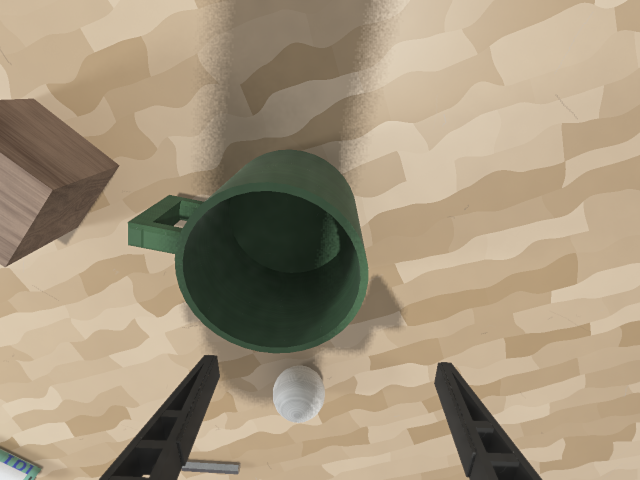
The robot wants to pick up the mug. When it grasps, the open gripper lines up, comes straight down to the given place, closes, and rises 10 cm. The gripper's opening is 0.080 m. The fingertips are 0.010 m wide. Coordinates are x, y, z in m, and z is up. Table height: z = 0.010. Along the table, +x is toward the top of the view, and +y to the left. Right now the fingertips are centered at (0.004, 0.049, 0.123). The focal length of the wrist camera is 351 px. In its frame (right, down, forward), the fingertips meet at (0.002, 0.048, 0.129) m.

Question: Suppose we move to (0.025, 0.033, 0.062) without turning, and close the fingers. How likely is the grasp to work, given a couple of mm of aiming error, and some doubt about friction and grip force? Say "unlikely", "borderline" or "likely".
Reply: likely

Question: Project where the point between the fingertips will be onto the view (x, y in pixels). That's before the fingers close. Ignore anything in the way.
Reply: (359, 248)

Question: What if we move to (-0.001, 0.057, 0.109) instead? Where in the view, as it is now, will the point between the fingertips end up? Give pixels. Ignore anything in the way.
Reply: (307, 353)

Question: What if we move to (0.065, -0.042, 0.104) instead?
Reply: (595, 198)

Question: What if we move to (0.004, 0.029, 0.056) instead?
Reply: (365, 279)

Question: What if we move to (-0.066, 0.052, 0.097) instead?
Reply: (319, 436)
